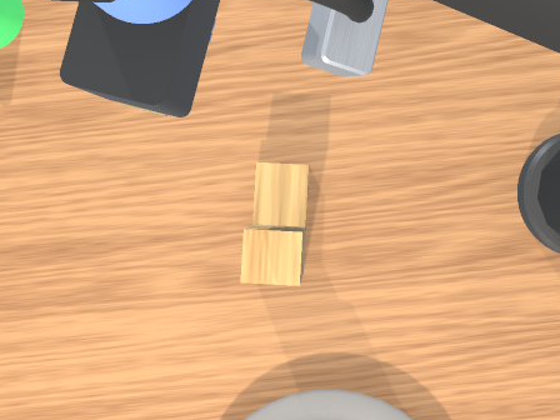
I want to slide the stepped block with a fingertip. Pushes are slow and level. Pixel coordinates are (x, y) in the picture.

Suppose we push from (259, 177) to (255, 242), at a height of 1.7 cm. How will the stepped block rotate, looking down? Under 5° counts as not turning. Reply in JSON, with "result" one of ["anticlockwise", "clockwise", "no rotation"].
{"result": "anticlockwise"}
